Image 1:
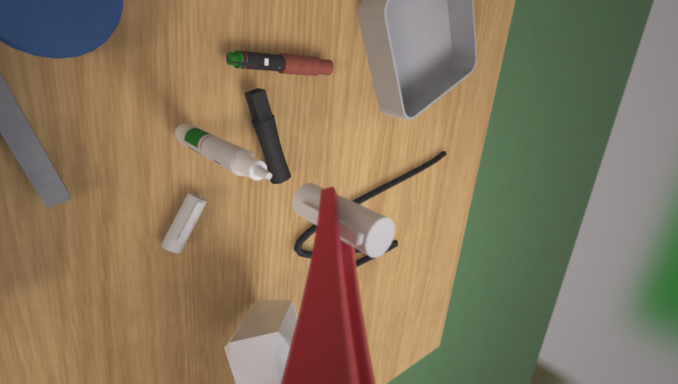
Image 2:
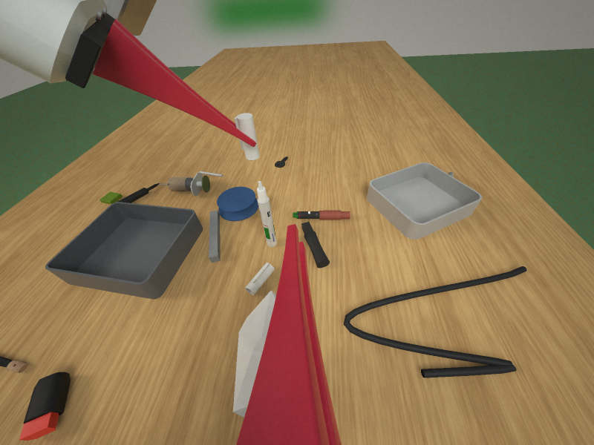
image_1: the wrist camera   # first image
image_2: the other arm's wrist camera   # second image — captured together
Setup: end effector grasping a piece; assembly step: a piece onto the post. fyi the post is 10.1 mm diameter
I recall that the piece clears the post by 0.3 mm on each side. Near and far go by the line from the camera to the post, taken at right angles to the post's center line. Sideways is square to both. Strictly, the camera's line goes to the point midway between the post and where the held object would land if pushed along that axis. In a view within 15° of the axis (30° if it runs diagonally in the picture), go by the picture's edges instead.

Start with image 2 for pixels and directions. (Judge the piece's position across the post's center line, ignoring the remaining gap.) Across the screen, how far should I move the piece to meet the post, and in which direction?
2 mm to the right
